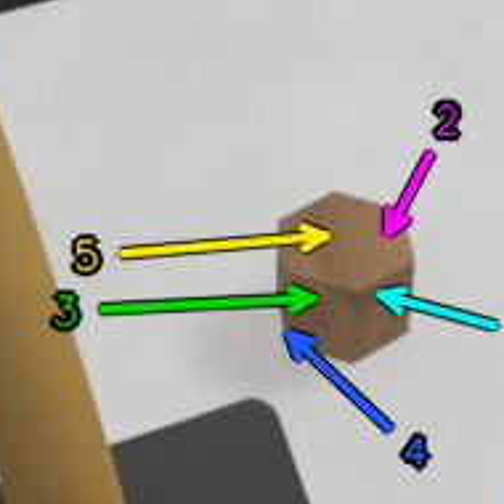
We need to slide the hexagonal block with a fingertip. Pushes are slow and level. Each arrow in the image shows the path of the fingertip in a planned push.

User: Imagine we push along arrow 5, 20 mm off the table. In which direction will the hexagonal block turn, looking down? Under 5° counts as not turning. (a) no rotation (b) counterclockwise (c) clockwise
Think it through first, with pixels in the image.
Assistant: The push goes from (122, 253) to (325, 236).
In the image, it goes mostly right.
The center of mass is at (343, 277). Projected to the push's height, it's at (344, 258).
The push's line passes above the center of mass.
Pushing right, above the center of mass, turns it clockwise.
Answer: c
